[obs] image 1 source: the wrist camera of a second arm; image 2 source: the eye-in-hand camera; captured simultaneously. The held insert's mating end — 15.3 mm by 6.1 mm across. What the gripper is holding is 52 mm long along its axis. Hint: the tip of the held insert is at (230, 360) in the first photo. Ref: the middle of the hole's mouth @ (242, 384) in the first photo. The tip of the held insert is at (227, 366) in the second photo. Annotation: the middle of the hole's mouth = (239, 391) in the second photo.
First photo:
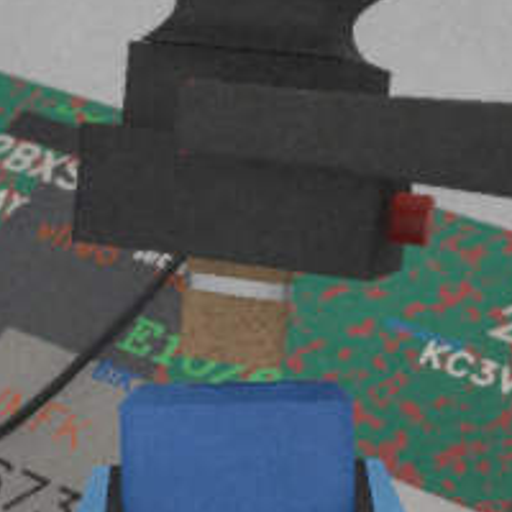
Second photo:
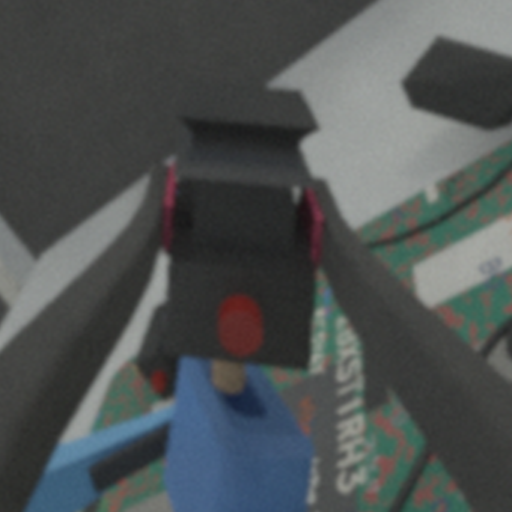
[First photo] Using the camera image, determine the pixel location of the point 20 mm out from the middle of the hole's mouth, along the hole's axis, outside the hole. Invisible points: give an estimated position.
(239, 244)

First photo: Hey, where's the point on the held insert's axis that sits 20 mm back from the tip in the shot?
(245, 218)

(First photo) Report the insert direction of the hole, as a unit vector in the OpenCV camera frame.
[0.03, 1.00, 0.06]

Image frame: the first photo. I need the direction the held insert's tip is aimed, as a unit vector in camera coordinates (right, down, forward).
[-0.11, 0.98, 0.19]

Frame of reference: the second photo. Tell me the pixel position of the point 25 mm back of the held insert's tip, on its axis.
(235, 241)

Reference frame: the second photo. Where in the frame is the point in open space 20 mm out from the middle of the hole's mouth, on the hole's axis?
(254, 283)

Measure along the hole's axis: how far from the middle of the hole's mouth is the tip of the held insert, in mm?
4 mm

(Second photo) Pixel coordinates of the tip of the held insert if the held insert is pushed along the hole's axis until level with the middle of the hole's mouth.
(225, 385)

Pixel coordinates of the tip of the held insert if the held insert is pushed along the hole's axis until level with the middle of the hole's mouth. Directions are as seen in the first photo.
(230, 385)

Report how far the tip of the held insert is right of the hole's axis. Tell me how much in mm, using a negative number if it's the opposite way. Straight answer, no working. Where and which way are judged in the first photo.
-2

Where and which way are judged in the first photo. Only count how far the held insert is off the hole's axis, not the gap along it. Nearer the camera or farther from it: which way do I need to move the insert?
Farther from it.

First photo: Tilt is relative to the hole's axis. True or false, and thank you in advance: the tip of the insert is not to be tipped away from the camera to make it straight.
True

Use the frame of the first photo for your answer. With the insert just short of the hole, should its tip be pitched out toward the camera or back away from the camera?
Out toward the camera

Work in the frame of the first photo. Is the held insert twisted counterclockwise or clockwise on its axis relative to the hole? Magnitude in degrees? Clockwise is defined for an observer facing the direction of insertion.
16° clockwise

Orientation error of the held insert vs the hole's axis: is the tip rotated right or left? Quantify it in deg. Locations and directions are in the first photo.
8° left

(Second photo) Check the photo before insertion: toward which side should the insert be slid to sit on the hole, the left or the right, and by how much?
The right, 3 mm

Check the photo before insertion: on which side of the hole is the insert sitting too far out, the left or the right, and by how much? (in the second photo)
The left, 3 mm
